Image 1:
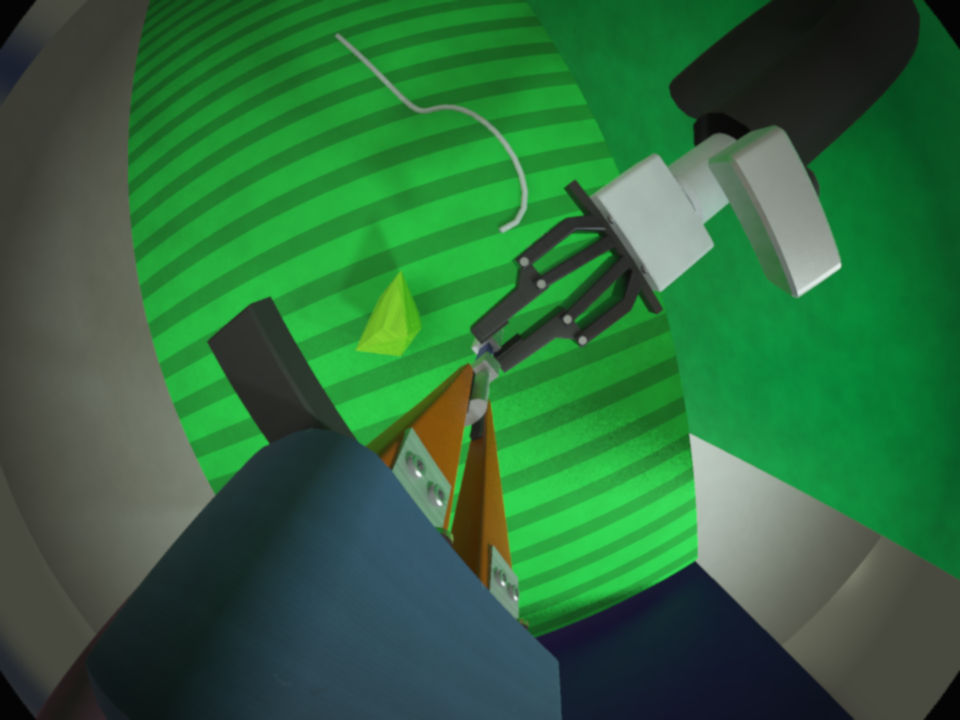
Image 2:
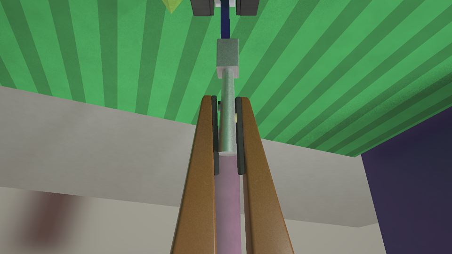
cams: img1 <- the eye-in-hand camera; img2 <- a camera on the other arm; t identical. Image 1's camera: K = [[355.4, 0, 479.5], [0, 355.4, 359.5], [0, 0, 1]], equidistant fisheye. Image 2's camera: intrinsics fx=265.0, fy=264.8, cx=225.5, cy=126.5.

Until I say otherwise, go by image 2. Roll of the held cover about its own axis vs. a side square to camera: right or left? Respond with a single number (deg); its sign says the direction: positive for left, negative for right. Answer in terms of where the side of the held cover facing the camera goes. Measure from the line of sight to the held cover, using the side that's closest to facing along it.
2.1
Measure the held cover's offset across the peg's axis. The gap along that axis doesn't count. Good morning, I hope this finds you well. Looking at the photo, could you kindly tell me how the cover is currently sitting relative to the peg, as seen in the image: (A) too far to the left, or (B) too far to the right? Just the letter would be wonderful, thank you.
B
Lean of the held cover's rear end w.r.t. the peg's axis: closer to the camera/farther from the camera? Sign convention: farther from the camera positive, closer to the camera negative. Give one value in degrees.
1.1
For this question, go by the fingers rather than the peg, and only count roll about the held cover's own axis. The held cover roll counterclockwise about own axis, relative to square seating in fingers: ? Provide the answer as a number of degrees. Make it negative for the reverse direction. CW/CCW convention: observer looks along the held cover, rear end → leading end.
15.3
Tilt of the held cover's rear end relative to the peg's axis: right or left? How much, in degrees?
1.2° left
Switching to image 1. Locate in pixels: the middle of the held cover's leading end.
(484, 365)
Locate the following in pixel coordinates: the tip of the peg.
(482, 362)
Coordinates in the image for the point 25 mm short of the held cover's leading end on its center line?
(478, 384)
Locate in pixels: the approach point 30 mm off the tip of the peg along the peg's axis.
(475, 385)
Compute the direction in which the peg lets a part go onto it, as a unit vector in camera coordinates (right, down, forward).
[0.10, -0.34, 0.94]
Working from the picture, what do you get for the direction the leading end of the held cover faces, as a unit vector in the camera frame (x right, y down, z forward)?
[0.13, -0.33, 0.93]
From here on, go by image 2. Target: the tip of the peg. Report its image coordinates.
(225, 40)
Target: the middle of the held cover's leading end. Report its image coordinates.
(228, 45)
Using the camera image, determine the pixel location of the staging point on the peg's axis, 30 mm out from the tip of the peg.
(226, 98)
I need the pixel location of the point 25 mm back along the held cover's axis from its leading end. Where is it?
(227, 94)
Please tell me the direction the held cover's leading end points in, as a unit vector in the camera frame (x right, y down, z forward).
[0.01, -0.97, 0.23]
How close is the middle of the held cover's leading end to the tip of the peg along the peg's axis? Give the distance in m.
0.0034 m
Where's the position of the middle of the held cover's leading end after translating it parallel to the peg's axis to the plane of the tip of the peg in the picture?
(228, 39)
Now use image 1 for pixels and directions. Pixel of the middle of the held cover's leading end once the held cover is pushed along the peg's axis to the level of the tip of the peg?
(485, 363)
